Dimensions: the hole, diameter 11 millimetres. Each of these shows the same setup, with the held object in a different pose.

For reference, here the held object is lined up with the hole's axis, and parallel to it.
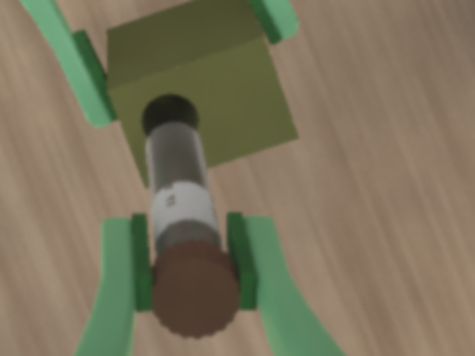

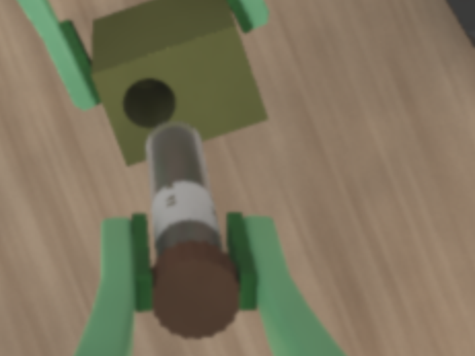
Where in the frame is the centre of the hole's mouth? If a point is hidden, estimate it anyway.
(149, 103)
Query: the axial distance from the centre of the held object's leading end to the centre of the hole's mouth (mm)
29.7

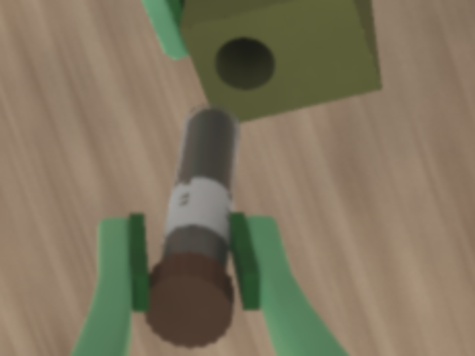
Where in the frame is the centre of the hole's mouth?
(244, 64)
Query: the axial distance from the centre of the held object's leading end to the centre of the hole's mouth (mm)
8.3
